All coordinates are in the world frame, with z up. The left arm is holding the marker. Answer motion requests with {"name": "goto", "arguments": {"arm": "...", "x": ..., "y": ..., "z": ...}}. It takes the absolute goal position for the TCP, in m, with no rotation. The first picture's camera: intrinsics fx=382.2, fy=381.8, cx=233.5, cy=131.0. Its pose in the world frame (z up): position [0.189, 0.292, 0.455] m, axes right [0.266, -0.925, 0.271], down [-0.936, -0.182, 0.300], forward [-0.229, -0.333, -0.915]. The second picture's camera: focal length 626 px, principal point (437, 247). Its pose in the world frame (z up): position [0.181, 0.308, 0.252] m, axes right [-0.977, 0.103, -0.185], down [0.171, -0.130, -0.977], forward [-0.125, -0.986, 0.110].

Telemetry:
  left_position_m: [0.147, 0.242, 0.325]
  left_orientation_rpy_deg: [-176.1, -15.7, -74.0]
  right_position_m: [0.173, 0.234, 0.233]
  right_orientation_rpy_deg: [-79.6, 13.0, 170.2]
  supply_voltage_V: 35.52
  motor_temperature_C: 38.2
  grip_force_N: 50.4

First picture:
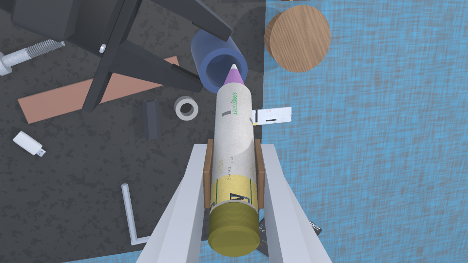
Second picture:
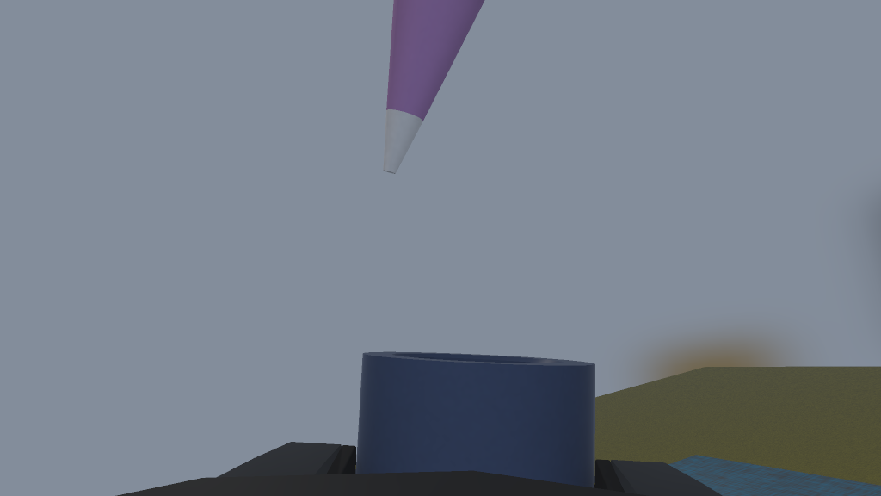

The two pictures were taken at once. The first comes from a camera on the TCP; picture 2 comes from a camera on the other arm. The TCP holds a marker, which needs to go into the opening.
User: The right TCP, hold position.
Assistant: {"name": "goto", "arguments": {"arm": "right", "x": 0.173, "y": 0.234, "z": 0.233}}
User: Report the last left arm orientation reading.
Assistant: [-176.1, -15.7, -74.0]
